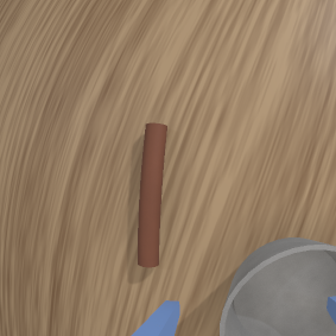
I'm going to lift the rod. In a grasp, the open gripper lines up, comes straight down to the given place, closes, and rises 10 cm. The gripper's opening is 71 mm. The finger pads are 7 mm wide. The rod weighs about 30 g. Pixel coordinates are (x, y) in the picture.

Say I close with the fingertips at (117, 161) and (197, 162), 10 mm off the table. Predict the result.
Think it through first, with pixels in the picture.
Way in: clear.
The fingers overlap it by 9 mm from their tips.
Width at the pads: 18 mm
Once gripped, the pads press on it about 5° from head-on.
Weight: about 30 g
Center of mass: (150, 195), 28 mm horizontally from the middle of where it's gripped
The pads can hold that.
Answer: It's held firmly, and lifts cleanly.
